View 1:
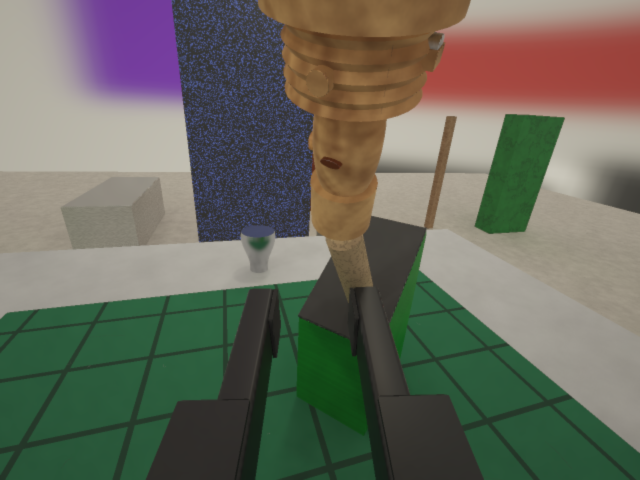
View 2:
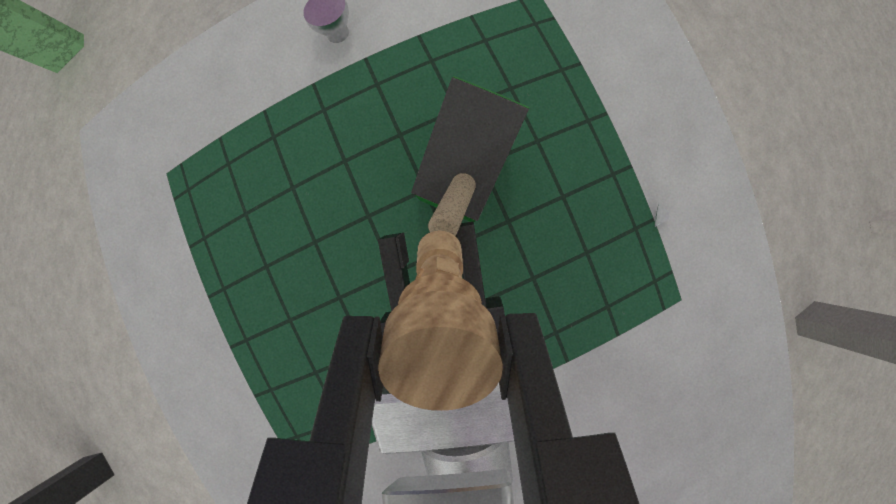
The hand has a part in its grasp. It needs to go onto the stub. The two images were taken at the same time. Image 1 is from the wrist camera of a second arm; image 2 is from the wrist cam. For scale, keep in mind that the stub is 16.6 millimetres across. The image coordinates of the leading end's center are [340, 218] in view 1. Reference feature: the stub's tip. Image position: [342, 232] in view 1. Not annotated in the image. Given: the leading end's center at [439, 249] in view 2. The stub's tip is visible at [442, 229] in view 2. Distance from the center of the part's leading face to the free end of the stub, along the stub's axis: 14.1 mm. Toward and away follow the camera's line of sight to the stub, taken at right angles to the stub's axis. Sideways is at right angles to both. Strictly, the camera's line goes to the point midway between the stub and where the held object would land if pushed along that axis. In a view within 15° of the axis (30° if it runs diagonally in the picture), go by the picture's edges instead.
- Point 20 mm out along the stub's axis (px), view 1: [333, 200]
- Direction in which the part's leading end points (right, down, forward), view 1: [-0.01, 0.63, 0.78]
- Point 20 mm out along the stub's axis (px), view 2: [433, 248]
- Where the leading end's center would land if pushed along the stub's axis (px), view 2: [445, 236]
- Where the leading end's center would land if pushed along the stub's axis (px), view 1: [346, 240]
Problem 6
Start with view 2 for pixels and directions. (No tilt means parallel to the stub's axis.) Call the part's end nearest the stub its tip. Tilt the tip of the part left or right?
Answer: Right
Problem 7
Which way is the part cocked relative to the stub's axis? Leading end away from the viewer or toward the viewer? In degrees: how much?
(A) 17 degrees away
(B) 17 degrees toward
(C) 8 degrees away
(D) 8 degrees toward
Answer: C
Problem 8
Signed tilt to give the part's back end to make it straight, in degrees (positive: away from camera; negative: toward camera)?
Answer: +8°
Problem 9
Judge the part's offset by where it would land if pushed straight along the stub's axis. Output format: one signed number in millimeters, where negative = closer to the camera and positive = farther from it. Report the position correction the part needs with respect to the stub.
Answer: -3.1
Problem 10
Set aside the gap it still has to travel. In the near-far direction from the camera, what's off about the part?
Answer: It's too far from the camera.
